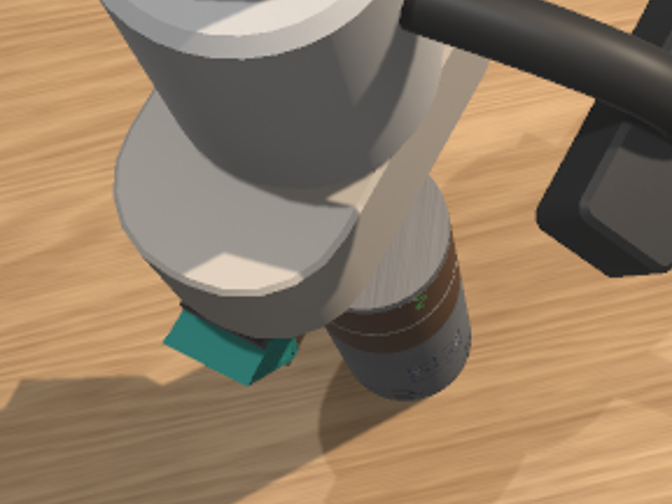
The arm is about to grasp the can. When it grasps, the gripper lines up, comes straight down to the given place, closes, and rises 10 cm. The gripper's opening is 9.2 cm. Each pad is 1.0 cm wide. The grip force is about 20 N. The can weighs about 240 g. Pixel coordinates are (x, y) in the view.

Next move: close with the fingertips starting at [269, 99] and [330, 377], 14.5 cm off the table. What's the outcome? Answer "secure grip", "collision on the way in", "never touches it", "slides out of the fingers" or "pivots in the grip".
never touches it
